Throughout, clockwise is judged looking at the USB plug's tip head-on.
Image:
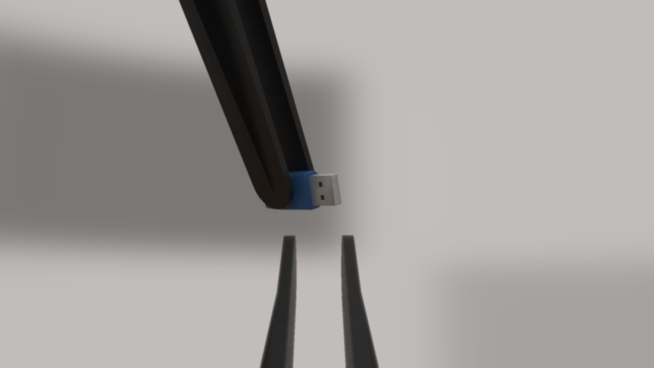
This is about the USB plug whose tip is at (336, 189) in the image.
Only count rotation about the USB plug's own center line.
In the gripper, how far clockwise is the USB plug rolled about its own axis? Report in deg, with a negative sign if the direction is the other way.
+14
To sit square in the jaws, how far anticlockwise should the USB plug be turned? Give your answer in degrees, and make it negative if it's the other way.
+14
